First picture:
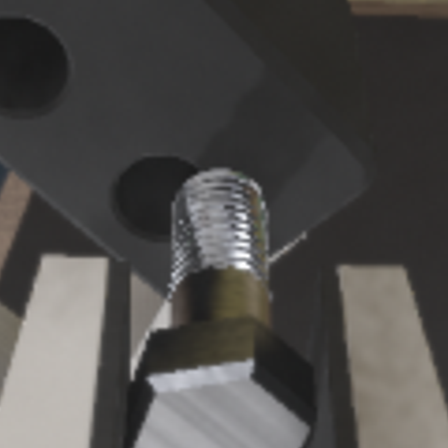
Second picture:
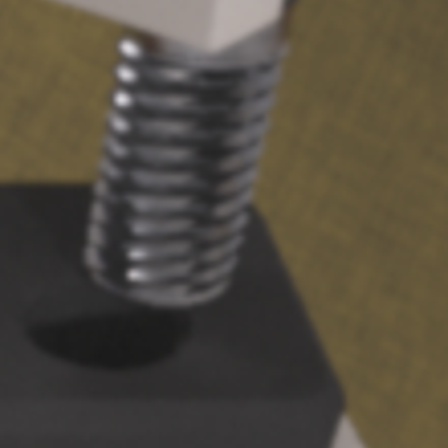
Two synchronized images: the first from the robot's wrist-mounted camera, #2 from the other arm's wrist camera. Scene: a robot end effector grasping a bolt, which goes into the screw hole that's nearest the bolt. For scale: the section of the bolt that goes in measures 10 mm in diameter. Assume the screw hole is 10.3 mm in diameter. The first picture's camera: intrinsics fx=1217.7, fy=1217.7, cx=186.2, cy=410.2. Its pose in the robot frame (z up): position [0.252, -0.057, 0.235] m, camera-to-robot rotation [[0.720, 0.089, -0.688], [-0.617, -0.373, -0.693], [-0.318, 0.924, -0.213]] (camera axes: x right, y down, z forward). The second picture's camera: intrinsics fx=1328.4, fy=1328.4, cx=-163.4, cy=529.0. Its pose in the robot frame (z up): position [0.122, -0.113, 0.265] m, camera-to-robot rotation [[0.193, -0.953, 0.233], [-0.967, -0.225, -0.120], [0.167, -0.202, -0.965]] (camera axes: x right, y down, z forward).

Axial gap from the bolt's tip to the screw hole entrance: 0.8 mm
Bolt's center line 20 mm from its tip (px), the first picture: (219, 327)
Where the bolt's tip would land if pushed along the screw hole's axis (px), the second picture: (155, 281)
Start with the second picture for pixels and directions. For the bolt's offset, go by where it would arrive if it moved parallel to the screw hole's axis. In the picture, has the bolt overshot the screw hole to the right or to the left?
It has overshot to the right.
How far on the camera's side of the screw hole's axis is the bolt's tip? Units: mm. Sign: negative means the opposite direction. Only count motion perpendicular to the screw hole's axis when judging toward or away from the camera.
-5.3
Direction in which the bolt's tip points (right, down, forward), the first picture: [0.02, -0.70, 0.71]
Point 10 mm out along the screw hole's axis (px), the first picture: (159, 256)
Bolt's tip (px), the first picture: (219, 205)
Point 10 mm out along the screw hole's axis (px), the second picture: (125, 178)
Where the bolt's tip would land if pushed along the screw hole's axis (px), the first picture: (219, 201)
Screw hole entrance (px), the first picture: (163, 199)
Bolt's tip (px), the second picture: (157, 271)
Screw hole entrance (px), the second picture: (102, 318)
